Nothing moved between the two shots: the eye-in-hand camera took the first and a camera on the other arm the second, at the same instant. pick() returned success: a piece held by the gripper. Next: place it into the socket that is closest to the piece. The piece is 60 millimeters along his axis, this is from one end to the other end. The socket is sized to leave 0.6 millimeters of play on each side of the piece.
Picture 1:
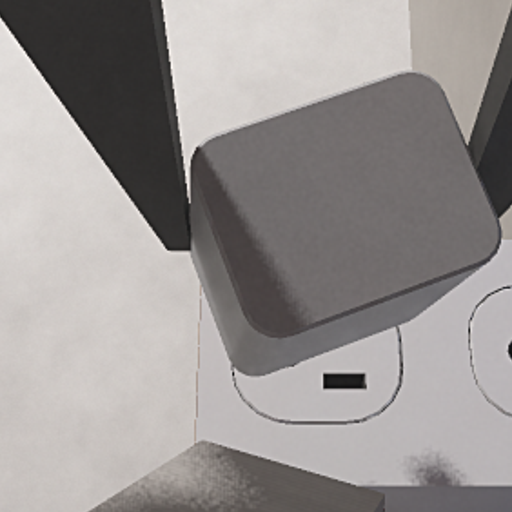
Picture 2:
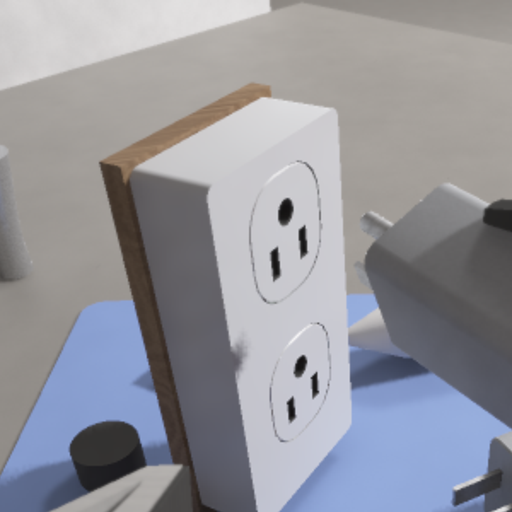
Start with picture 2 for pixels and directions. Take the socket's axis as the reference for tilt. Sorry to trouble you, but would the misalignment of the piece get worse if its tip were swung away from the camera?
Yes
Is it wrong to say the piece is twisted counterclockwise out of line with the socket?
No
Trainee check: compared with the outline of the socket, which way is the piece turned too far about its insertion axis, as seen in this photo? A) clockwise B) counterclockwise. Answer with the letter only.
B
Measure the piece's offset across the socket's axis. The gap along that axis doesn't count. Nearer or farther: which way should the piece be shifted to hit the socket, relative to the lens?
Farther
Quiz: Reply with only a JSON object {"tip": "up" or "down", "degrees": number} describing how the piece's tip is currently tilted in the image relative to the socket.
{"tip": "up", "degrees": 14}
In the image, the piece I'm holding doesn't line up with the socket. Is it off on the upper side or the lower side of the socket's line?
upper
